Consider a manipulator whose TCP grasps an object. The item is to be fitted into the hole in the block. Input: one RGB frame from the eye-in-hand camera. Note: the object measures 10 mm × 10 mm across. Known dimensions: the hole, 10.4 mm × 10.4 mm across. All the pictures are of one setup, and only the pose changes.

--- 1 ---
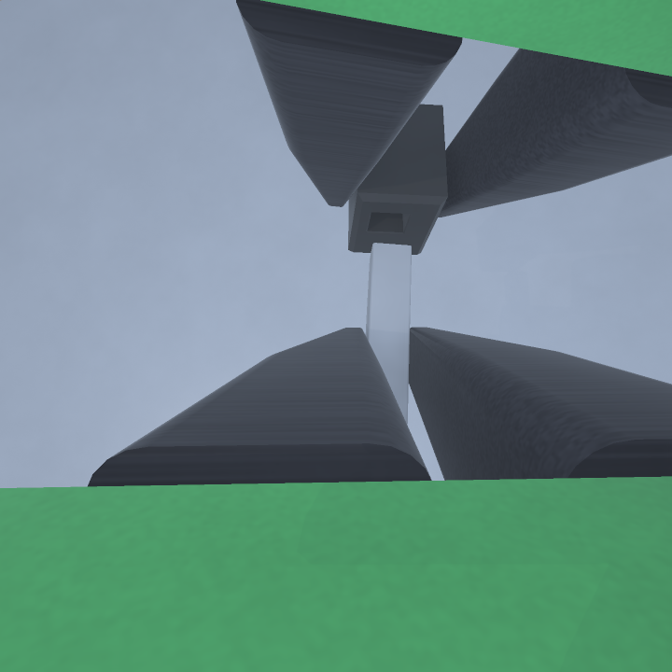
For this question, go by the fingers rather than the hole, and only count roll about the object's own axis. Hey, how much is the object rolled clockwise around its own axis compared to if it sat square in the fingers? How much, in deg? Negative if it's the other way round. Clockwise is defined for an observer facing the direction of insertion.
0
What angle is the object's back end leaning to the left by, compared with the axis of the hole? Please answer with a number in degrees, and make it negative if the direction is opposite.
3
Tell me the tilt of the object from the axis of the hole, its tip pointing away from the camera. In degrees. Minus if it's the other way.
2
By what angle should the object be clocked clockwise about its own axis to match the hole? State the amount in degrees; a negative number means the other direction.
1
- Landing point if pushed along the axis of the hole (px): (389, 216)
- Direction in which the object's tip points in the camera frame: [0.07, -0.95, 0.32]

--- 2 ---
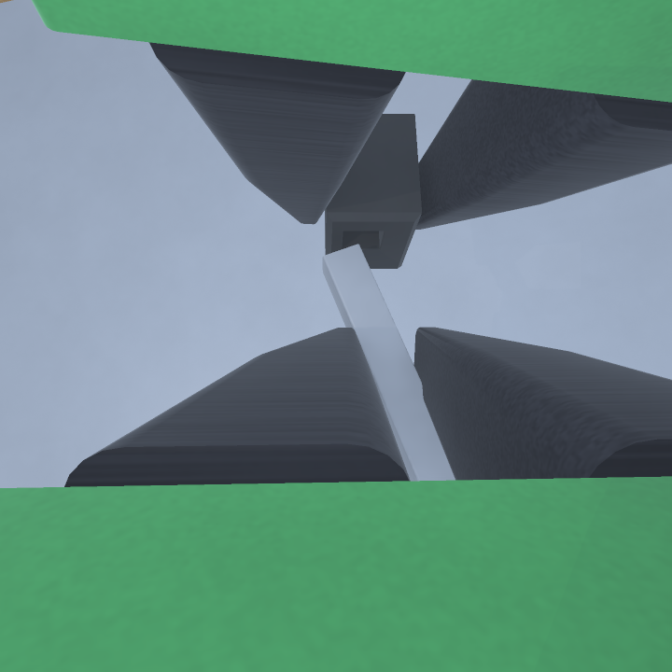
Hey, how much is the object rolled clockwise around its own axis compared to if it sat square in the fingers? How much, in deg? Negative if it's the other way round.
0
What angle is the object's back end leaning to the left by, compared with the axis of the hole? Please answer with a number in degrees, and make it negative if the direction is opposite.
-21
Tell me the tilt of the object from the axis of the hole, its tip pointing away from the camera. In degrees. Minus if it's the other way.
1
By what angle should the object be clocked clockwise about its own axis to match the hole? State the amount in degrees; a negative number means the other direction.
0
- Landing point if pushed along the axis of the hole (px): (340, 241)
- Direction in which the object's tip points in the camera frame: [-0.37, -0.89, 0.28]

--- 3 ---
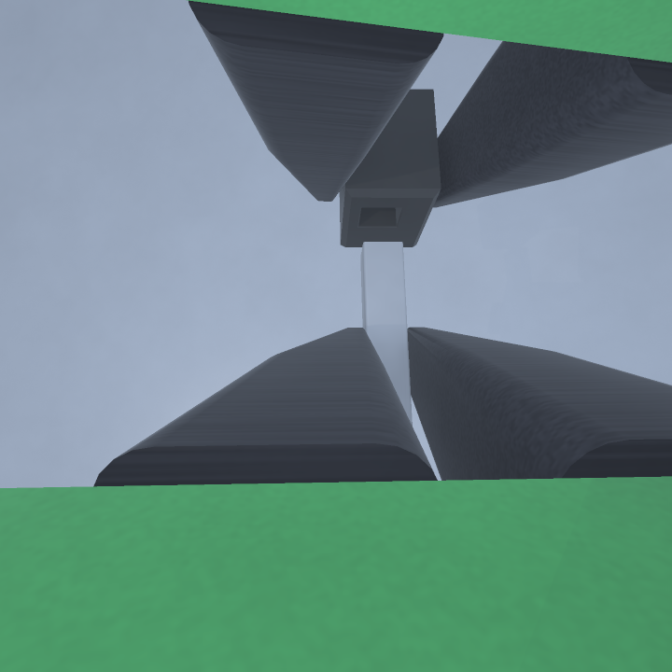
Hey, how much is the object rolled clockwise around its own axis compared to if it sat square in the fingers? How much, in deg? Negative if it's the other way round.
0
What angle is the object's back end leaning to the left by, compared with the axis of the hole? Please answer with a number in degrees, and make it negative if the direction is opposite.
0
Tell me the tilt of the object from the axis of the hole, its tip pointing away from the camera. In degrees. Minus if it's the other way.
0
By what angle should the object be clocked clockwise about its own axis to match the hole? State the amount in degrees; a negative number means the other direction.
0
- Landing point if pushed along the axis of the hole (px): (379, 218)
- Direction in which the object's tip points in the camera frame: [-0.02, -0.97, 0.24]

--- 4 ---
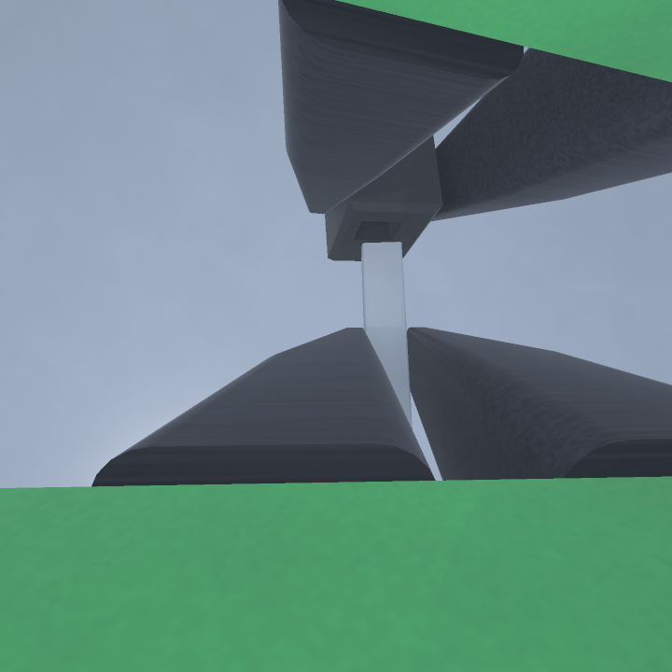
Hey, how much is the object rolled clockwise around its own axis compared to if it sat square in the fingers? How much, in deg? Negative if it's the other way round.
-3
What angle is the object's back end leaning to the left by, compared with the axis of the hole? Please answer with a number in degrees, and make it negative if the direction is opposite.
3
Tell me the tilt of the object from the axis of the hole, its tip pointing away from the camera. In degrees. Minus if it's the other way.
1
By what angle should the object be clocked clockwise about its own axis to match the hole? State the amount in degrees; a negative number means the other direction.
12
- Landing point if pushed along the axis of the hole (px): (379, 234)
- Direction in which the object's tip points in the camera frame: [-0.02, -0.96, 0.27]

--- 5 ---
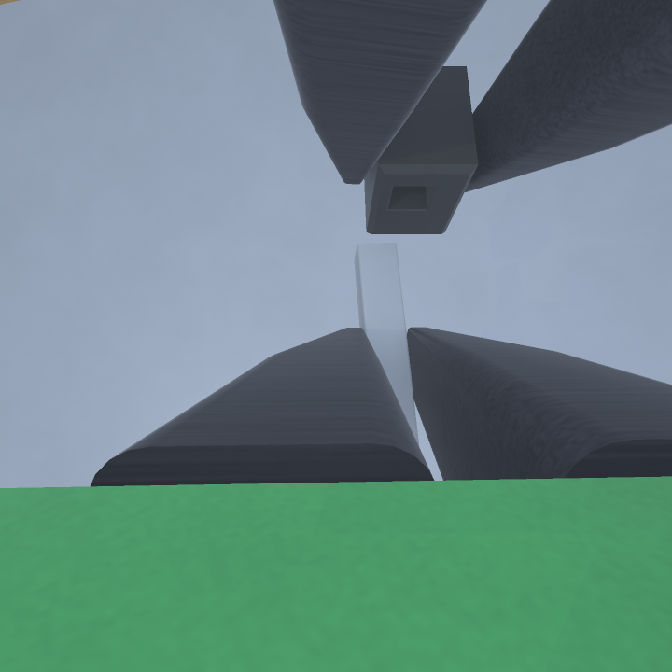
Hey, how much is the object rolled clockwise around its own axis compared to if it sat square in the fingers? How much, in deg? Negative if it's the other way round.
2
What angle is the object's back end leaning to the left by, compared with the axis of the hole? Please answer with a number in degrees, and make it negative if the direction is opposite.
-3
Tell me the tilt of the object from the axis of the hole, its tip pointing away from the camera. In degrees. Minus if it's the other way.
-1
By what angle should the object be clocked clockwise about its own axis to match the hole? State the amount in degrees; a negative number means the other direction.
-2
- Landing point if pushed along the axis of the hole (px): (372, 215)
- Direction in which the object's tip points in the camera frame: [-0.07, -0.96, 0.29]

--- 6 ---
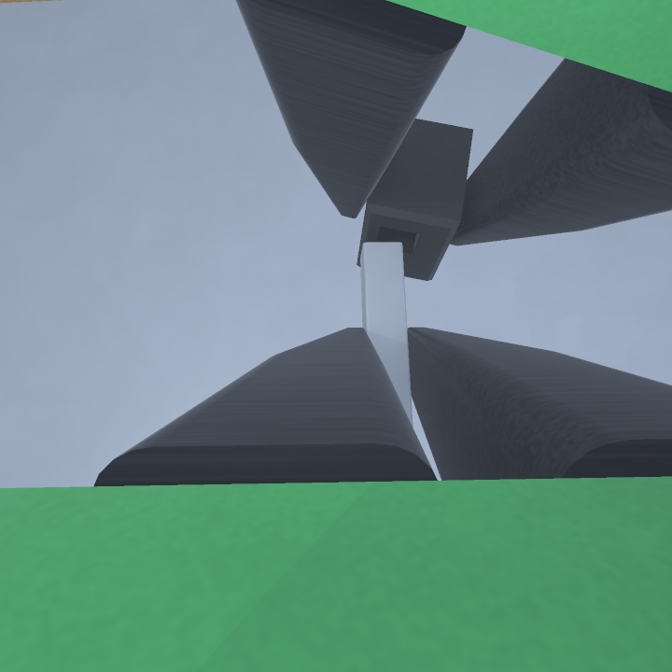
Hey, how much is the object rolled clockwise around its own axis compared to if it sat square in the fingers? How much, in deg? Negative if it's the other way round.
0
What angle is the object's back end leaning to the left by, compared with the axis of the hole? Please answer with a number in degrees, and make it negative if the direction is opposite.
-12
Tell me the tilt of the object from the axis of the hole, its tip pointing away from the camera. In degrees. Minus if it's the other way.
-4
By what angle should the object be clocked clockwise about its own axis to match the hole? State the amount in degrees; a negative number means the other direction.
0
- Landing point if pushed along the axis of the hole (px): (383, 238)
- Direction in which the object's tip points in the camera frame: [-0.02, -0.96, 0.27]

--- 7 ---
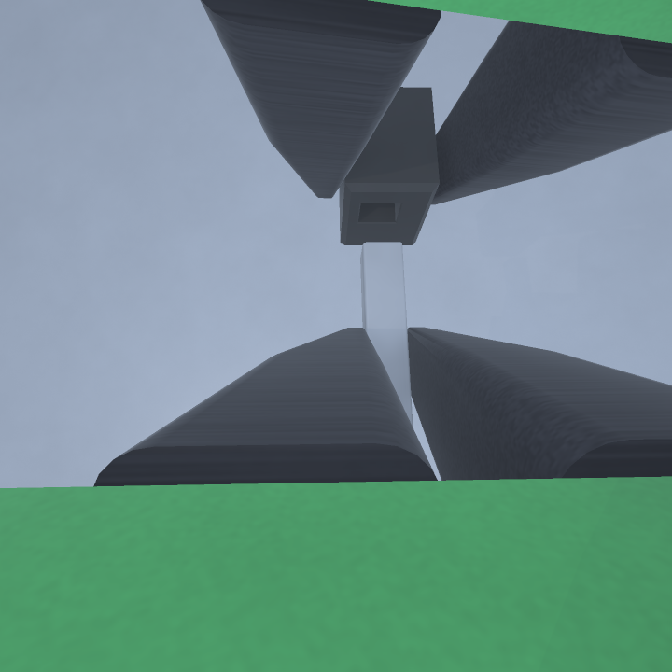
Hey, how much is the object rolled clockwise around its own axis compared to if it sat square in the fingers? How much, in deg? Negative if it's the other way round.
0
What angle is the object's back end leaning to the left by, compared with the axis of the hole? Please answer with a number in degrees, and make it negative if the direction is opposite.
0
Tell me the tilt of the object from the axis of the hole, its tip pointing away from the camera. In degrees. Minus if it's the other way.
0
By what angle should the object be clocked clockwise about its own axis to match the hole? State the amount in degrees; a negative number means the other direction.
0
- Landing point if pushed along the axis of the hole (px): (379, 213)
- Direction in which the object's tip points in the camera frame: [-0.02, -0.96, 0.27]

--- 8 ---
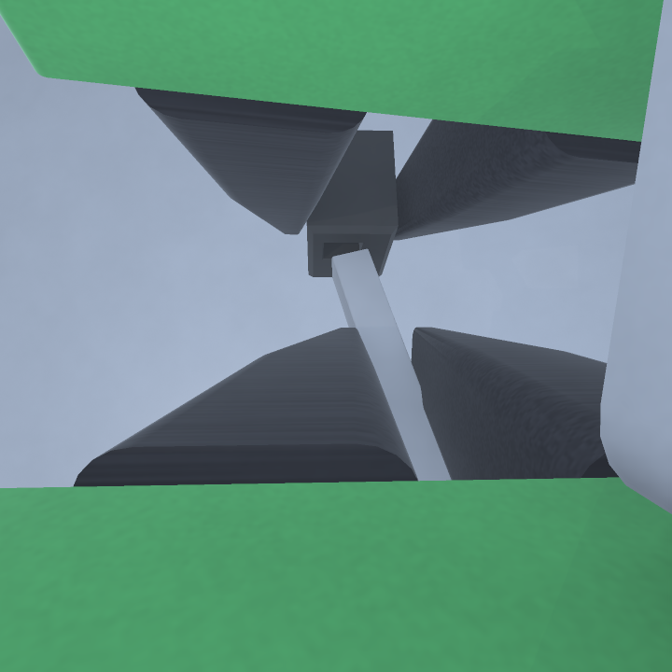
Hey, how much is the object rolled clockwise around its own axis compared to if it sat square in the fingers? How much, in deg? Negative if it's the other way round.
-1
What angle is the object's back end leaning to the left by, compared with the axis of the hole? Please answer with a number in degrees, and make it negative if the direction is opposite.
-15
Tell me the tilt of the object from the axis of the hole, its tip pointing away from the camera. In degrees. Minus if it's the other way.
11
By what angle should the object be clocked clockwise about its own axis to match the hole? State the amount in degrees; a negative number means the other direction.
1
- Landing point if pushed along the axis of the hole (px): (349, 249)
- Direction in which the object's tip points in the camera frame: [-0.27, -0.86, 0.44]
